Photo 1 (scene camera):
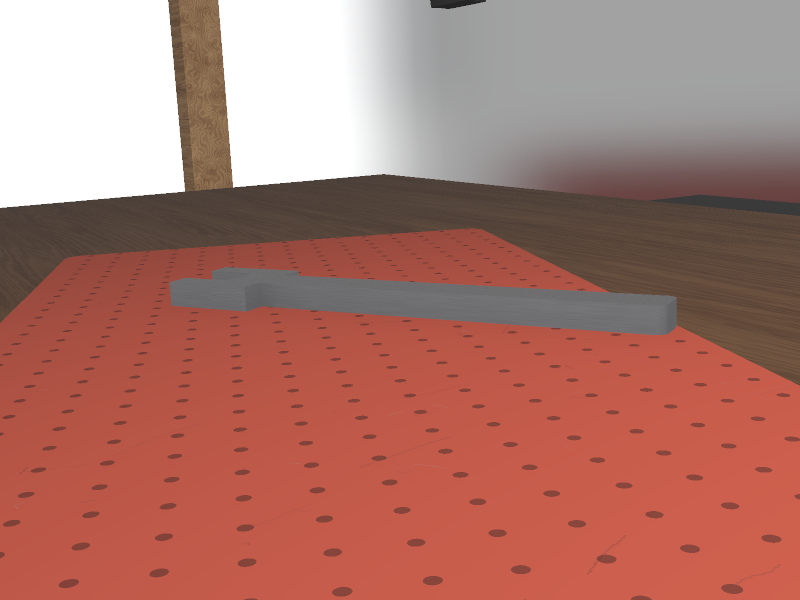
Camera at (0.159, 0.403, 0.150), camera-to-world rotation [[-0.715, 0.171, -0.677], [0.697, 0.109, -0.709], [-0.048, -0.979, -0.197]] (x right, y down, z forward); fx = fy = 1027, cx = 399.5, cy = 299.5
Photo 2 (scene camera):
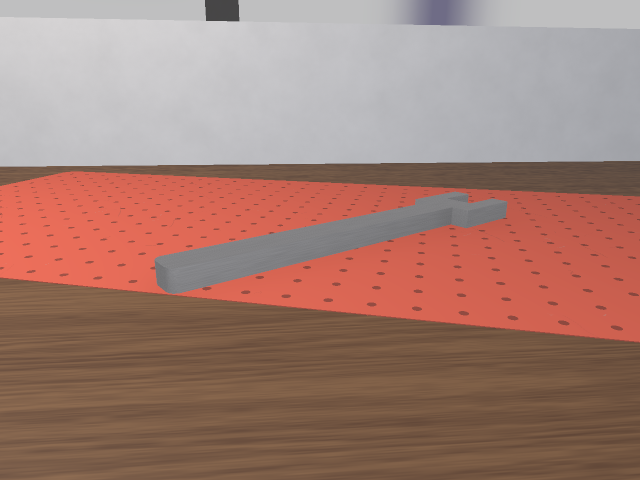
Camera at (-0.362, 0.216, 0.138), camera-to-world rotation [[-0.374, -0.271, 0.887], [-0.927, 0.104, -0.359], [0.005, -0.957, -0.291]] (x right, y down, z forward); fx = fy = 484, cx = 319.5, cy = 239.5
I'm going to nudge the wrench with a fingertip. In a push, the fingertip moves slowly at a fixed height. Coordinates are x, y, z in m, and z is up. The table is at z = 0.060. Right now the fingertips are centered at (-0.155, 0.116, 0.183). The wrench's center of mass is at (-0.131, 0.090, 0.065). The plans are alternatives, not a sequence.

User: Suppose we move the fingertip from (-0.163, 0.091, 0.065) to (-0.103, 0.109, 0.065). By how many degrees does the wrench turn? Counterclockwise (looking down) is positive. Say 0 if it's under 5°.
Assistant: -22

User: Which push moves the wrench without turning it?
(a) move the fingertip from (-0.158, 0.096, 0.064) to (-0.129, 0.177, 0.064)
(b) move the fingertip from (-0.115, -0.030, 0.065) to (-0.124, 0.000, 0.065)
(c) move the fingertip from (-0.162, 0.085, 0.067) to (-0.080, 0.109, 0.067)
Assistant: (b)

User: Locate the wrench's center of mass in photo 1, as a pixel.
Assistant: (385, 297)

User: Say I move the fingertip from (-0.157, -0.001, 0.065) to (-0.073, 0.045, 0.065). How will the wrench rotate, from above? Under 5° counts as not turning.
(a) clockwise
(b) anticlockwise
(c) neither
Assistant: b

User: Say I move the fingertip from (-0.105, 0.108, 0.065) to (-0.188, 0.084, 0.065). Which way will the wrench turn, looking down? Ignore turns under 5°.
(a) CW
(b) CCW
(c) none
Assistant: b

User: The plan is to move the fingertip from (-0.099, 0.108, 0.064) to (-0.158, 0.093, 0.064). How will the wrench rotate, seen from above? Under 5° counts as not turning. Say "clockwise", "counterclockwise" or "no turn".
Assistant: counterclockwise

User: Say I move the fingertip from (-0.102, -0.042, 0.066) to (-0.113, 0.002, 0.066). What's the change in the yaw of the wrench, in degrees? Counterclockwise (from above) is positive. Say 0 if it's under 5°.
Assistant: 0

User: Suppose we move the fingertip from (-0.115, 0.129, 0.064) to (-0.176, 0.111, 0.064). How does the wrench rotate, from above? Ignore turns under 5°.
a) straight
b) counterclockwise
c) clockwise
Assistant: b

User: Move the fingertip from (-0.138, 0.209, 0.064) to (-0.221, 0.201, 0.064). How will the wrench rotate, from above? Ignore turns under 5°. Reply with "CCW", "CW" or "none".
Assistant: CCW
